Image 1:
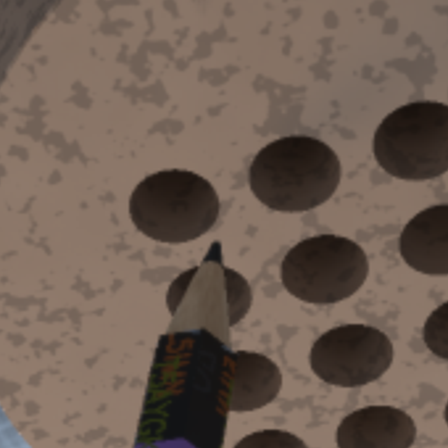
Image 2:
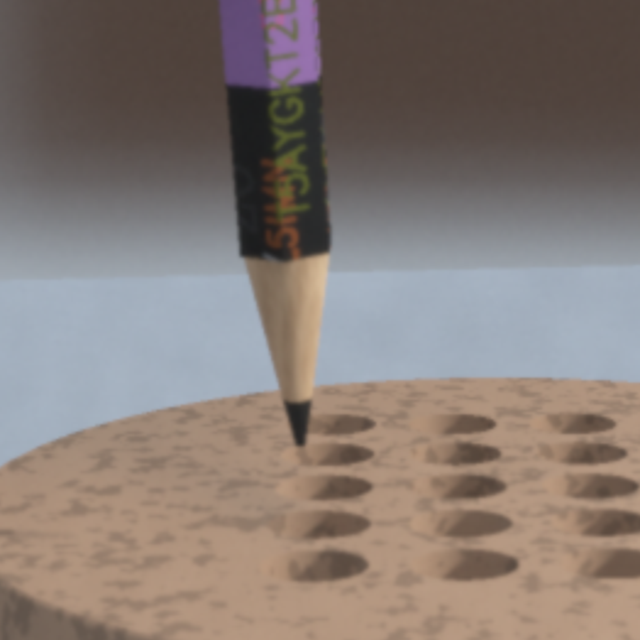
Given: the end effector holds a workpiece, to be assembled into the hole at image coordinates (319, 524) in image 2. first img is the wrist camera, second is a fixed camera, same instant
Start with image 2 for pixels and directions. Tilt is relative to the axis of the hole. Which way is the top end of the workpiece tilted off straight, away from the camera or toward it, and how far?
Toward the camera, 7.1 degrees

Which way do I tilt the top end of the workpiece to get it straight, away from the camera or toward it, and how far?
Away from the camera, 7.1 degrees

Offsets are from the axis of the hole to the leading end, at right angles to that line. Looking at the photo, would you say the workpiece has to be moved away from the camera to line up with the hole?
Yes

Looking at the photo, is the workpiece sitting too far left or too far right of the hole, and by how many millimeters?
Too far left, 2 mm

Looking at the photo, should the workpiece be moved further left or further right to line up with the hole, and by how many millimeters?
Further right, 2 mm

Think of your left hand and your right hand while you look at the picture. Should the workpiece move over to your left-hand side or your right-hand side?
It should move over to the right-hand side.

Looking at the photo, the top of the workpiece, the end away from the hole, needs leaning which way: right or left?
right

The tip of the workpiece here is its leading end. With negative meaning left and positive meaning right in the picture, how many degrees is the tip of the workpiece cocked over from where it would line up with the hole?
3.0°

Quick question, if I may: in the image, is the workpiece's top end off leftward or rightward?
It is off 3.0° leftward.
